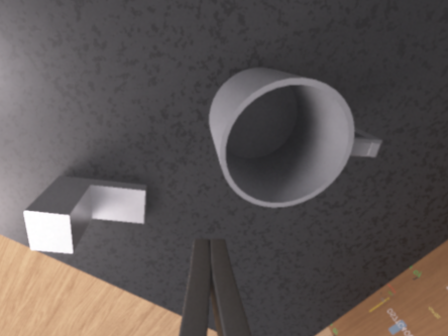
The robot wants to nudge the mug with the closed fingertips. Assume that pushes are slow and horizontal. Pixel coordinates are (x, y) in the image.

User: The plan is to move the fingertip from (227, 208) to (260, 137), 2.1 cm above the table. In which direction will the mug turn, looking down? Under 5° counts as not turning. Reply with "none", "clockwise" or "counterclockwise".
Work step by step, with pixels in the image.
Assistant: In the image, it goes mostly up.
The center of mass is at (271, 128). Projected to the push's height, it's at (265, 122).
The push's line passes through the center of mass.
Pushing up, through the center of mass, slides it with almost no turn.
Answer: none
